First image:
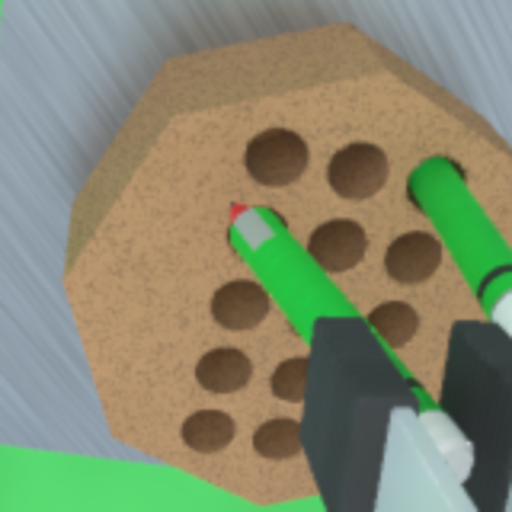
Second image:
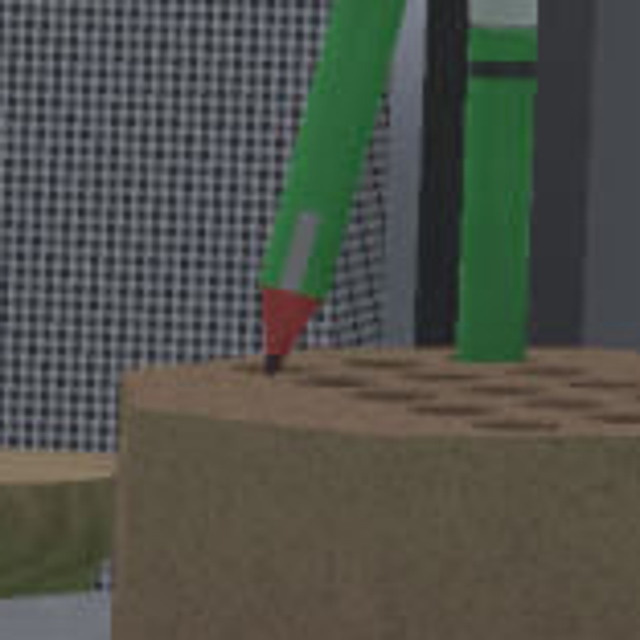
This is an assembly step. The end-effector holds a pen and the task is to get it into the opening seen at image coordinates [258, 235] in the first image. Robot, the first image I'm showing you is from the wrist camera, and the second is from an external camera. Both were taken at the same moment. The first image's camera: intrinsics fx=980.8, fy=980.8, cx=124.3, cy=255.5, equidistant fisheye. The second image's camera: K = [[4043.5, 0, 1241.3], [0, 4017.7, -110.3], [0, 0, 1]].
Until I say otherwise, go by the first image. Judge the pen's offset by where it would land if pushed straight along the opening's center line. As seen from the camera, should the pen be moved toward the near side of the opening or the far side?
far
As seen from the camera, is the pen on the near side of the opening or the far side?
near
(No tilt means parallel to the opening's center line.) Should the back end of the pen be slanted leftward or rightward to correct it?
It should be slanted leftward.
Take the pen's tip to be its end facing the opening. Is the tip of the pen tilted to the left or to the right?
The tip is tilted to the left.
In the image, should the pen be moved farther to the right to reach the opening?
Yes
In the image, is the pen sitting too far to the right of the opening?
No
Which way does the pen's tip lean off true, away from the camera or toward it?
Toward
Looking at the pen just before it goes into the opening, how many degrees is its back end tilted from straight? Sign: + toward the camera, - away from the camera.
-5°
